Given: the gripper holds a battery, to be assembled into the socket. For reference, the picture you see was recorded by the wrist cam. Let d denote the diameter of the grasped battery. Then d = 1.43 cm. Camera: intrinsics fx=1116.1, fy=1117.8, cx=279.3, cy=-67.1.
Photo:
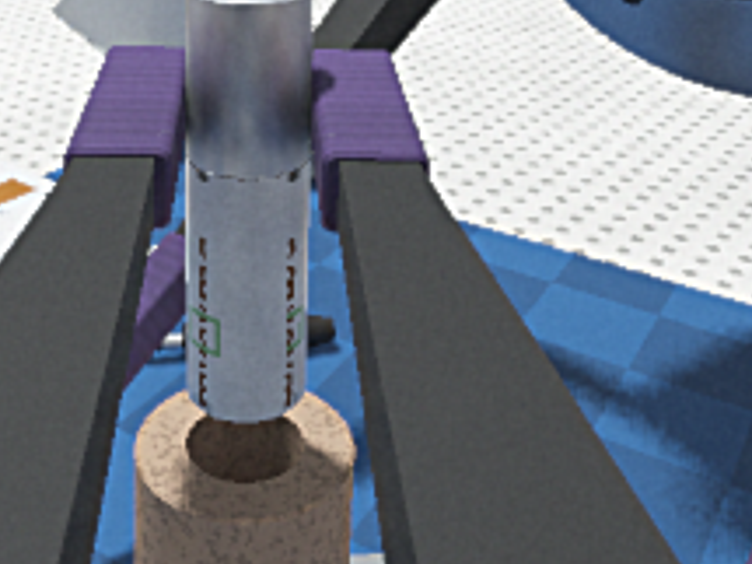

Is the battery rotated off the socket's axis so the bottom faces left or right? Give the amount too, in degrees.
1° right
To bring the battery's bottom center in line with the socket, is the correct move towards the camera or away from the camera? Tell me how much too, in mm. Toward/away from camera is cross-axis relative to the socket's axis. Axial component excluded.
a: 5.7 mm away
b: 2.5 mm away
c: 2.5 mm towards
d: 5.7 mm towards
b
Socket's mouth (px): (245, 442)
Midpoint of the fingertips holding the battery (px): (249, 79)
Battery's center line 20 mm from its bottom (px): (247, 233)
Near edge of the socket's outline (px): (244, 483)
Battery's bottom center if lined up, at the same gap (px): (246, 375)
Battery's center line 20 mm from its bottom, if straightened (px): (249, 234)
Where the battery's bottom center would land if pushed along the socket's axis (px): (244, 455)
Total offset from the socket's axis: 2.5 mm
